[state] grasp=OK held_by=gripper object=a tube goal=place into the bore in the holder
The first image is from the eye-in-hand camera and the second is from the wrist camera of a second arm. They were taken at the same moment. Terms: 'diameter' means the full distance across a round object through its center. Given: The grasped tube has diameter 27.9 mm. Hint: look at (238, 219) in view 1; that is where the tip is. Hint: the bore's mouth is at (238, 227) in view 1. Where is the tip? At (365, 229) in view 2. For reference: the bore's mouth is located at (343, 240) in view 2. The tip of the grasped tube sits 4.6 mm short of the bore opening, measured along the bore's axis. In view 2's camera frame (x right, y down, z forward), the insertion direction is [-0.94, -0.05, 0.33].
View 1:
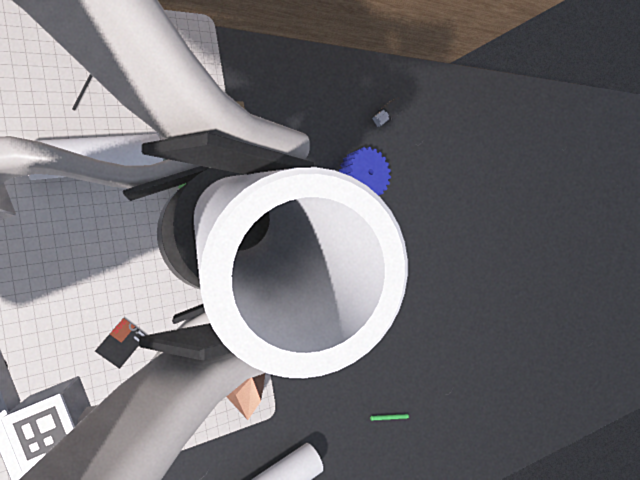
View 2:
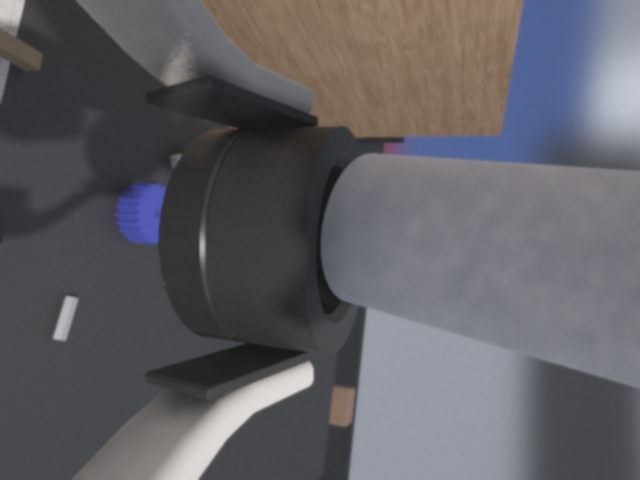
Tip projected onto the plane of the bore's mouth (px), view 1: (233, 221)
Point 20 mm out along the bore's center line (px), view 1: (262, 219)
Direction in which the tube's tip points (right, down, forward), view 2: [-0.79, -0.16, 0.59]
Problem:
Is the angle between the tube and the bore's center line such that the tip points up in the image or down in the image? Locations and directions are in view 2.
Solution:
Up
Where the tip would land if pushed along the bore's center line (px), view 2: (342, 227)
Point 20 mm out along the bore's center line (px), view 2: (451, 247)
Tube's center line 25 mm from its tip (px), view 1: (247, 226)
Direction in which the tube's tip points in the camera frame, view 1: [-0.26, -0.11, 0.96]
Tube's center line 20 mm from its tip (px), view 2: (471, 248)
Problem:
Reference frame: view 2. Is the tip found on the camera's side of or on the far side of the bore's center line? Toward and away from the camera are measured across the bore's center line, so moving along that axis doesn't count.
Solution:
Camera's side
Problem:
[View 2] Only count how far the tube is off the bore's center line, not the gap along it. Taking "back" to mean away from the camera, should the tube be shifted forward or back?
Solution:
back
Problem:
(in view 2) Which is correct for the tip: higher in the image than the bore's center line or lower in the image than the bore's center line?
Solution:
Higher
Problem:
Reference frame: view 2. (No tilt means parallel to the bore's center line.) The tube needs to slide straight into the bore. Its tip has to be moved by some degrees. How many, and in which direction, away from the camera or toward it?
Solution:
17.5 degrees, toward the camera.
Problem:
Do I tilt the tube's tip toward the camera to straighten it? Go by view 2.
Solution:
Yes.
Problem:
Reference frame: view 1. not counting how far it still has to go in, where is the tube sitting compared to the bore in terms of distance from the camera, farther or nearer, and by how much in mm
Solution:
nearer, 1 mm
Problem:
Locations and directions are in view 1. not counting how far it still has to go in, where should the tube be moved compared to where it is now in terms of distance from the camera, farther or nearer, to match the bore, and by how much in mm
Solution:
farther, 1 mm
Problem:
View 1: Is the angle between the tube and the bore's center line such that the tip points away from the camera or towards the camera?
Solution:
Away
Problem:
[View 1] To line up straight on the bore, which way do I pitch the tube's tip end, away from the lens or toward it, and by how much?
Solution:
Toward the lens, 17.6°
